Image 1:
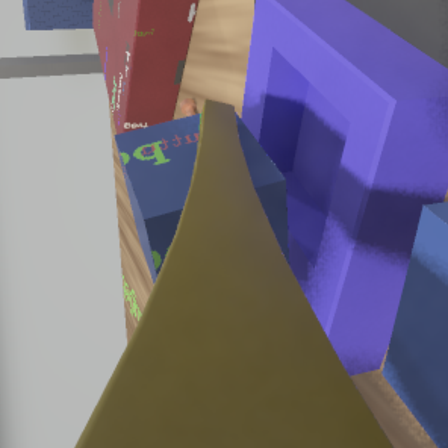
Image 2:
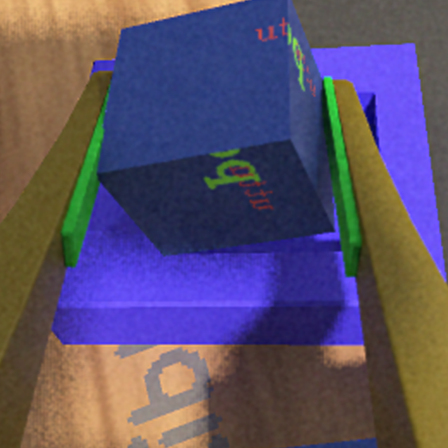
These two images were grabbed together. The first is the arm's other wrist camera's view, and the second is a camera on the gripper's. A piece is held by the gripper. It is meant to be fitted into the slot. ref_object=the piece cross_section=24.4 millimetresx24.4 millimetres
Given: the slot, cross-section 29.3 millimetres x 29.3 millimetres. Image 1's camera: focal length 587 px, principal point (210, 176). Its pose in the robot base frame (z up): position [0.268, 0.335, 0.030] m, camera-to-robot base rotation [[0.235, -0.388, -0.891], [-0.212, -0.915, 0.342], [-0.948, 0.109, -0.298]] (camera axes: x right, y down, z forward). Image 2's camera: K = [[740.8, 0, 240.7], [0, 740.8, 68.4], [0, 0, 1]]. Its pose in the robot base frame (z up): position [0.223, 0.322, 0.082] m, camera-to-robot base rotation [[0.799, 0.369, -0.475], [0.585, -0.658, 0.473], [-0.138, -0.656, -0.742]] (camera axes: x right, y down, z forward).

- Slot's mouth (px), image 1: (293, 154)
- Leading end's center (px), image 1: (260, 197)
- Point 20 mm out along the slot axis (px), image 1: (186, 165)
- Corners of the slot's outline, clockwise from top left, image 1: (272, 46), (350, 122), (314, 269), (253, 176)
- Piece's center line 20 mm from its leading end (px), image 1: (148, 229)
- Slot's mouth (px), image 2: (286, 167)
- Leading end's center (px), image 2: (249, 169)
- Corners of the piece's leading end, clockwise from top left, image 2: (178, 118), (326, 89), (335, 232), (163, 256)
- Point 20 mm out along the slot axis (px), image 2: (273, 86)
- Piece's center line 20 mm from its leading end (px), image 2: (199, 83)
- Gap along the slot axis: 8 mm
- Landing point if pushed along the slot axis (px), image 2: (255, 197)
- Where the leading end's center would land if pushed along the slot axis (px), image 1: (301, 192)

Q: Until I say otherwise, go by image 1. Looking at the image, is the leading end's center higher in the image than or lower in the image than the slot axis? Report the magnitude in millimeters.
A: Lower, 7 mm

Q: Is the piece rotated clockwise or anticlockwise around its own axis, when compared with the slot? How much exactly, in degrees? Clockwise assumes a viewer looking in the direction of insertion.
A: Anticlockwise, 2°

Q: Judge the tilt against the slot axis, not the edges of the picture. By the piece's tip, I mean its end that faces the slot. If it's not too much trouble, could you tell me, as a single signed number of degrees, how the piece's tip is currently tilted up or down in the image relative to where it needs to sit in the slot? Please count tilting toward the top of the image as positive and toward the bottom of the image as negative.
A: +9°

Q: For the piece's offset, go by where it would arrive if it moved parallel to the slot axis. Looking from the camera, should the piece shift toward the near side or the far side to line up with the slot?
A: Far side

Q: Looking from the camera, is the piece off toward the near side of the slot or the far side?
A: Near side

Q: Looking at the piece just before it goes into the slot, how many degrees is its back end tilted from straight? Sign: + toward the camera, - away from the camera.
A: -7°

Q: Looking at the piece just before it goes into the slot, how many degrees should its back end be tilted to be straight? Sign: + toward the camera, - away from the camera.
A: +7°
